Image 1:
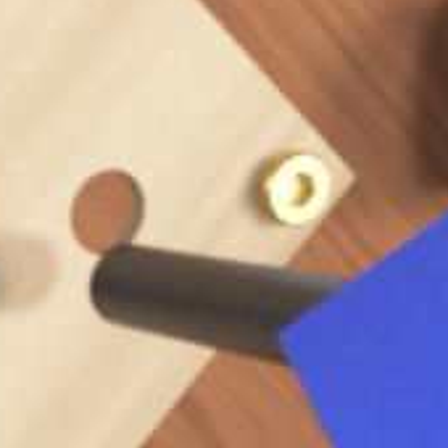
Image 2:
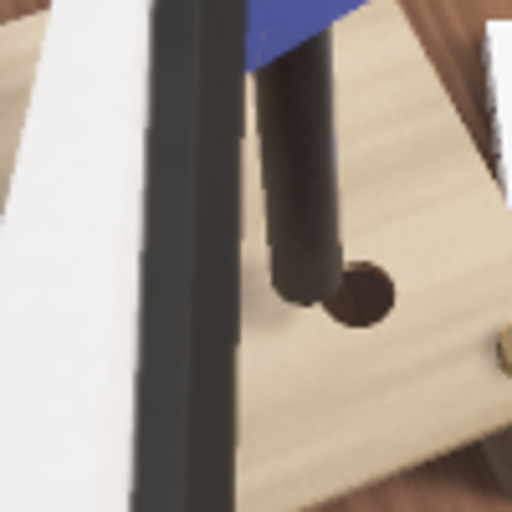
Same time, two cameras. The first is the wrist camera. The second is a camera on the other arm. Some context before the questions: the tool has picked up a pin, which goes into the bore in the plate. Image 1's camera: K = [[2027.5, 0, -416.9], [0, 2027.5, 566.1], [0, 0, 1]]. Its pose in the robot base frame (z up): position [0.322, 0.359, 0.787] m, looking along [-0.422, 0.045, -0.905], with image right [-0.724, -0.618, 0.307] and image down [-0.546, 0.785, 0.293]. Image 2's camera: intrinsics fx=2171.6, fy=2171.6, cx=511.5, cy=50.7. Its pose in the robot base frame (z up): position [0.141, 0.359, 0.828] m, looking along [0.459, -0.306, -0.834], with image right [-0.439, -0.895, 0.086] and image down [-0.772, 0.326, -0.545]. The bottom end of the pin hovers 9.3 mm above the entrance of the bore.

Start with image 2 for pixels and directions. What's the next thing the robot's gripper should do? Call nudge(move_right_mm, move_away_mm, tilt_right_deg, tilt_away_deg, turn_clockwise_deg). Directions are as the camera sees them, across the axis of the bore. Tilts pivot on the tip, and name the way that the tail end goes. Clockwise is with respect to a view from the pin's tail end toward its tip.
nudge(5.1, 2.9, 3, -6, 0)

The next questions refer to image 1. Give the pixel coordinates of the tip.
[126, 285]

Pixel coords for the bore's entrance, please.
[107, 212]

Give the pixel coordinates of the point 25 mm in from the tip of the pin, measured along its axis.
[290, 317]

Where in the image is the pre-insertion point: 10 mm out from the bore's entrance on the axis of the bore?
[172, 228]

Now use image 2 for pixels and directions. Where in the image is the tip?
[306, 275]

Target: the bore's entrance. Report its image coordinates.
[358, 294]

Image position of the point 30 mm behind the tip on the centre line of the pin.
[293, 82]

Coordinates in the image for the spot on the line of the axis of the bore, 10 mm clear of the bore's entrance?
[360, 247]

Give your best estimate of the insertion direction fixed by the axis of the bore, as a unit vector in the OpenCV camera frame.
[-0.09, 0.54, 0.83]

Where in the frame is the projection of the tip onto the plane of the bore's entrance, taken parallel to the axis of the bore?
[306, 318]

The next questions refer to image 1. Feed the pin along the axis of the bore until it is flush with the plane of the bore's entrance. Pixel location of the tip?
[68, 267]

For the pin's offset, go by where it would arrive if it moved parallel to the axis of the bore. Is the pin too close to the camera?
Yes.

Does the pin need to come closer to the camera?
No.
